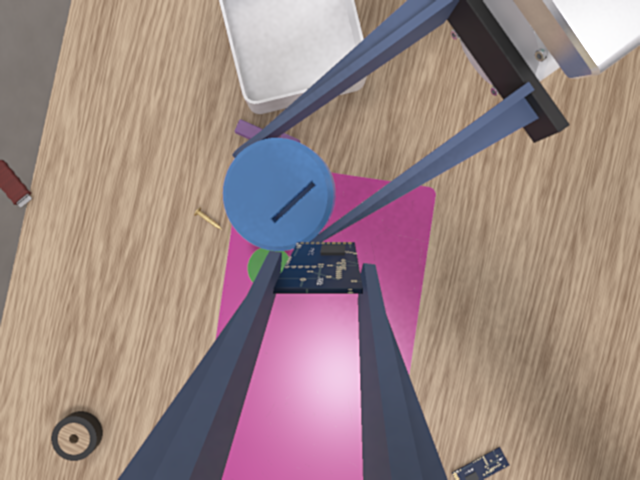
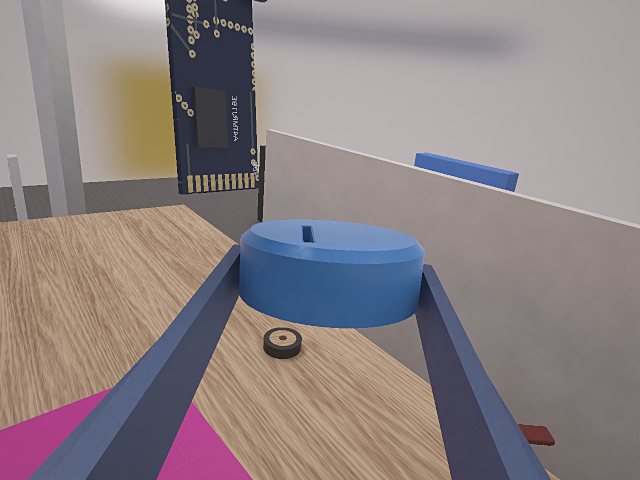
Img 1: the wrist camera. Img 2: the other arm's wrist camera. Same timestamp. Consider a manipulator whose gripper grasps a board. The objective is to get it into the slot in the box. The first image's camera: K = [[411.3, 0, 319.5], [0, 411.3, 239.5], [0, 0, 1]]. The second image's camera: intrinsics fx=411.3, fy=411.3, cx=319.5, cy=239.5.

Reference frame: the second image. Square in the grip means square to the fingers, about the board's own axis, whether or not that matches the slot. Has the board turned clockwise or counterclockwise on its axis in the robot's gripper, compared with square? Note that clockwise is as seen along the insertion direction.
Counterclockwise

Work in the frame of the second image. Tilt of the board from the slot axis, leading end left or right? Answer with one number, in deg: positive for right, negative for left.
5

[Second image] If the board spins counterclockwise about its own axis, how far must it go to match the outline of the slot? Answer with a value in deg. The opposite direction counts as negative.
42
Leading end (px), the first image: [326, 244]
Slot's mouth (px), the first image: [293, 202]
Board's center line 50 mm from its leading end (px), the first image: [319, 282]
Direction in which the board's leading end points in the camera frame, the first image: [0.05, -0.19, 0.98]
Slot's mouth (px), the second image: [307, 233]
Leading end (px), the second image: [221, 191]
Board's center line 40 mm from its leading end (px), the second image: [212, 6]
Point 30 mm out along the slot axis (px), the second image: [316, 105]
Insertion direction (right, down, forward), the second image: [-0.07, 0.98, 0.19]
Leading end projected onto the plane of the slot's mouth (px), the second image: [220, 227]
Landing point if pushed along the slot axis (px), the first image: [328, 240]

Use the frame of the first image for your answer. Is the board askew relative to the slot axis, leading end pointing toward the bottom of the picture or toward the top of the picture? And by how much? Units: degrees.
Up, 3°
